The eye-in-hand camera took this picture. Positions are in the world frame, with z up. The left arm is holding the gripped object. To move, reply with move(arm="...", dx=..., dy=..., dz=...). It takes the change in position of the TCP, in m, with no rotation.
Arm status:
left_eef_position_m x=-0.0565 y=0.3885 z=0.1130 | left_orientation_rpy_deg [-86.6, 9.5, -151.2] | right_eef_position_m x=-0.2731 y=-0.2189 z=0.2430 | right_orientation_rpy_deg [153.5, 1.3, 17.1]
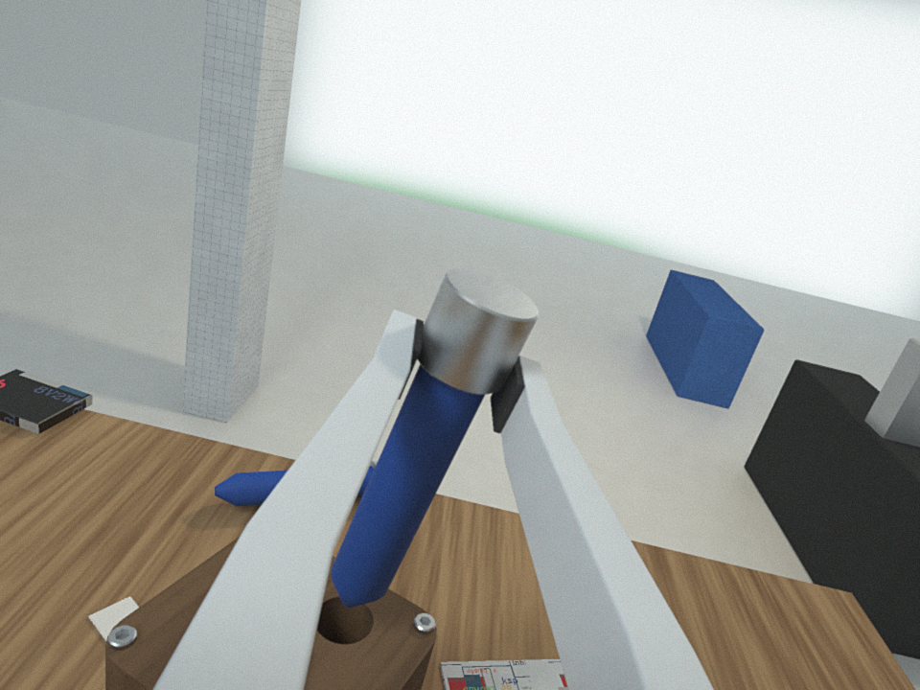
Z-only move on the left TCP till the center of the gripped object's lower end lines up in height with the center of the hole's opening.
move(arm="left", dx=0.0000, dy=0.0000, dz=-0.0105)
